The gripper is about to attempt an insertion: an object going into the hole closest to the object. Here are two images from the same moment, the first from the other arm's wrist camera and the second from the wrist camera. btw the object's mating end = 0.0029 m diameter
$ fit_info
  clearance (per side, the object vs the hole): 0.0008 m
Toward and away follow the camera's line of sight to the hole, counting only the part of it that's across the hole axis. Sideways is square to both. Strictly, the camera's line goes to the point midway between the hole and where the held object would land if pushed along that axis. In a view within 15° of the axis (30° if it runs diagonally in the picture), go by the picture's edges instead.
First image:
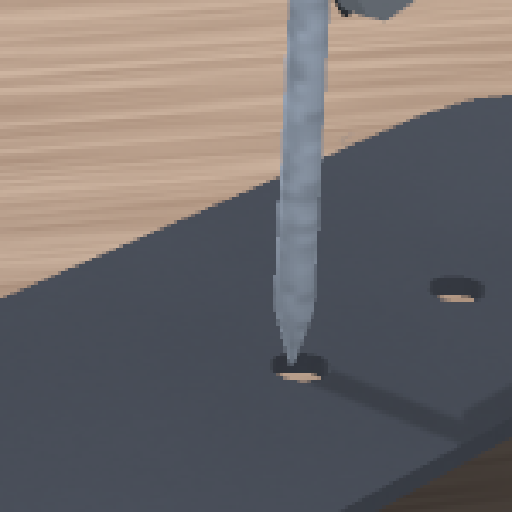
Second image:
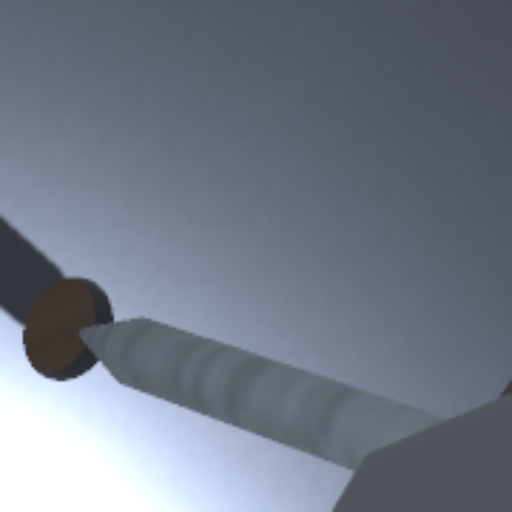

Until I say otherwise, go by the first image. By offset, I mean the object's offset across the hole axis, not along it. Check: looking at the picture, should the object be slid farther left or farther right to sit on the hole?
Farther right

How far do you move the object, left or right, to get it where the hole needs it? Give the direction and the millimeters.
1 mm right
